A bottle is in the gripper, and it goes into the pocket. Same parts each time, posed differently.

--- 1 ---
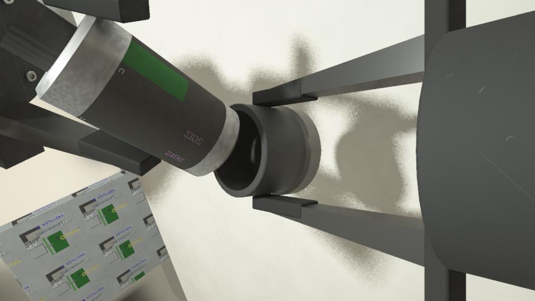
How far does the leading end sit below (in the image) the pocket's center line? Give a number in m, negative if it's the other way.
-0.003

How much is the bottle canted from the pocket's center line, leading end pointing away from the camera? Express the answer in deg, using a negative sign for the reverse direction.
1

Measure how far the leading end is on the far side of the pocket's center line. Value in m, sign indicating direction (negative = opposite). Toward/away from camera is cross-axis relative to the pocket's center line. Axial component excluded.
0.001
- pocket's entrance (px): [235, 150]
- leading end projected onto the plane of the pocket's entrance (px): [233, 144]

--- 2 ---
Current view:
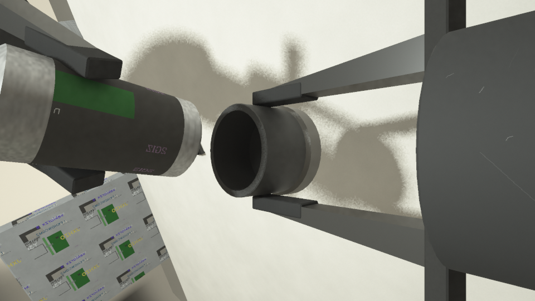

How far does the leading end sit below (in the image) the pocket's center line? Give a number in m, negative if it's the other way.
-0.005

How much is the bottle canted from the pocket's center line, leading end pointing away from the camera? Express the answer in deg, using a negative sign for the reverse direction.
5

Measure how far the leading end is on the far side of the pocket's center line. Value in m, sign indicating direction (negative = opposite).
0.009
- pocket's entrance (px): [235, 150]
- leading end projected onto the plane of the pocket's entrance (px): [224, 140]

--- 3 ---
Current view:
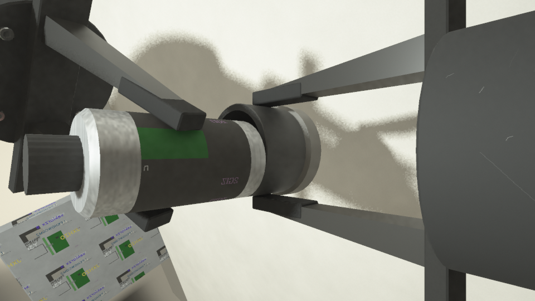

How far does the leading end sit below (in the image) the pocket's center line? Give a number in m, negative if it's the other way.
0.004

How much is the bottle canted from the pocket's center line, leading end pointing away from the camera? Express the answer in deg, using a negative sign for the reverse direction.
0

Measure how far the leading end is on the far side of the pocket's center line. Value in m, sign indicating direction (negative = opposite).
-0.007
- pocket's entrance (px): [235, 150]
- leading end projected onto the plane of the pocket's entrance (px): [244, 159]

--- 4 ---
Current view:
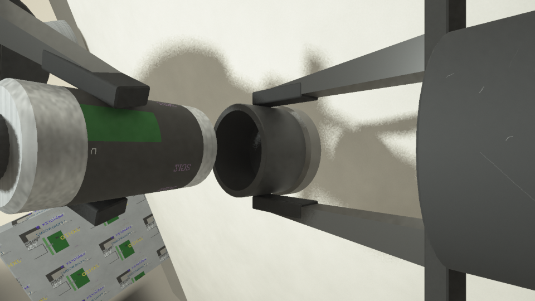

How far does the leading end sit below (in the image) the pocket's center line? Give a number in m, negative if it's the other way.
-0.002

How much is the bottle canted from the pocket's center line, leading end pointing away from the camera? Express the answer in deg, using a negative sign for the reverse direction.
16

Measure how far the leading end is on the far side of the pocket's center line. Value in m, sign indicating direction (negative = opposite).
0.003
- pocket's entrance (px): [235, 150]
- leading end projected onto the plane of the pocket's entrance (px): [230, 147]

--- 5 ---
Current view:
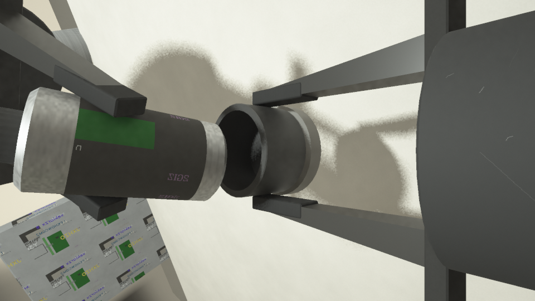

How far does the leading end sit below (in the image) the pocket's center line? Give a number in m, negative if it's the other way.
0.005

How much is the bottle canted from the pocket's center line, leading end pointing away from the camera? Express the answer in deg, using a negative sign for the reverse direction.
-8

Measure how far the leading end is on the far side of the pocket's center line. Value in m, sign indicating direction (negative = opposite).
0.000
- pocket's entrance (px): [235, 150]
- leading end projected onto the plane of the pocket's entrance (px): [235, 161]

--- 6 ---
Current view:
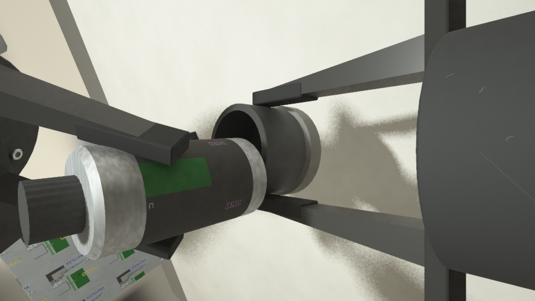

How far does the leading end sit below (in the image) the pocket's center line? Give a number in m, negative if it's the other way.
0.011

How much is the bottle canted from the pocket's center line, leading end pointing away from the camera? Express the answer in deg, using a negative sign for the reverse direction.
3

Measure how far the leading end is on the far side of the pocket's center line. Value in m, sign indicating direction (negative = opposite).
-0.007
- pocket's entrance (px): [235, 150]
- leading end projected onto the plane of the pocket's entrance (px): [245, 175]

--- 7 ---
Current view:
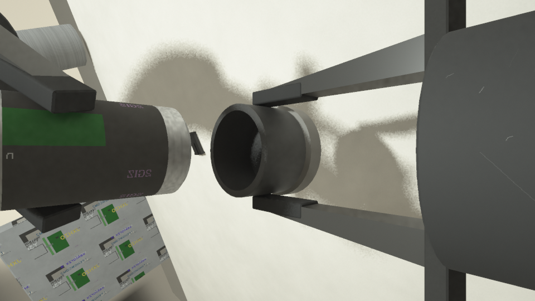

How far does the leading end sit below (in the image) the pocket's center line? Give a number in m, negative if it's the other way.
0.000

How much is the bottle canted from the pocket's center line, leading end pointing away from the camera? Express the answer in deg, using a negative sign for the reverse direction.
0

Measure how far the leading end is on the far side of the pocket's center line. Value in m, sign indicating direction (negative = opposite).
0.000
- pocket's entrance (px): [235, 150]
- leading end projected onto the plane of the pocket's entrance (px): [235, 150]

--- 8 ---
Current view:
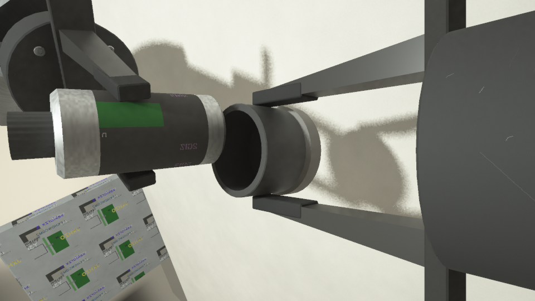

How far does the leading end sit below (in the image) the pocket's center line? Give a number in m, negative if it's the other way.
-0.010

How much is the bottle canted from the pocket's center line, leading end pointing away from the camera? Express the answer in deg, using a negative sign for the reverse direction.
-6

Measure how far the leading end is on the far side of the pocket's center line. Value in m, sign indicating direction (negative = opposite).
0.016
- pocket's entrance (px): [235, 150]
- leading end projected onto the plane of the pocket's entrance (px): [216, 129]
